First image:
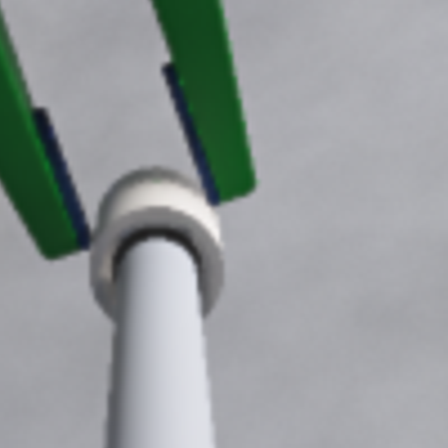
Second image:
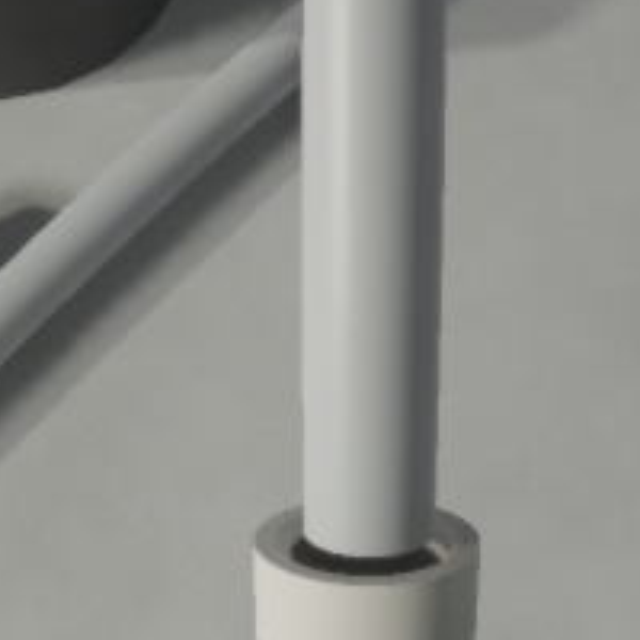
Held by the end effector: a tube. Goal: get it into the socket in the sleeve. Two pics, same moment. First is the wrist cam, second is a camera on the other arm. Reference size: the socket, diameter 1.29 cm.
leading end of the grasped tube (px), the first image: (156, 278)
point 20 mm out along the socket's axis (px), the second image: (369, 301)
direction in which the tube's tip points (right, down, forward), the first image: [-0.01, -0.31, 0.95]
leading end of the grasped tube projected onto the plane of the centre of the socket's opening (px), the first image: (156, 277)
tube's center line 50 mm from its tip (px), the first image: (158, 400)

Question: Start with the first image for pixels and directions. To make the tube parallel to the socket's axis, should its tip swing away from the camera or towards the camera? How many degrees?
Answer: 0.0°
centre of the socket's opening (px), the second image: (367, 537)
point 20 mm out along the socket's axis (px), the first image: (157, 313)
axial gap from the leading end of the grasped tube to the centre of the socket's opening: 0.4 mm
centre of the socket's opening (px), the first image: (156, 272)
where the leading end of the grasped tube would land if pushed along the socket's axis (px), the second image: (369, 534)
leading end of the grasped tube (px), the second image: (369, 530)
